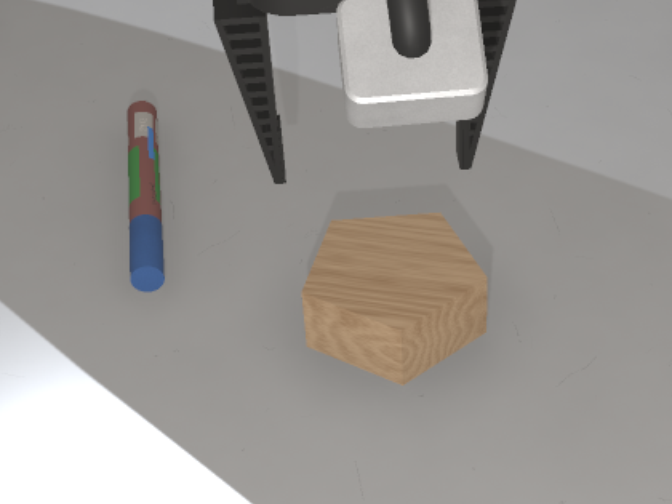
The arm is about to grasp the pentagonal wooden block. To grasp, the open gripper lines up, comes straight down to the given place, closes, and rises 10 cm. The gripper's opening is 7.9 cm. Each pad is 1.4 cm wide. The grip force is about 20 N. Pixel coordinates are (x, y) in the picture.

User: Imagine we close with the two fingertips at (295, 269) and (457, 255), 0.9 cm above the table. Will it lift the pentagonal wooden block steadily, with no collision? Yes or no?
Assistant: Yes
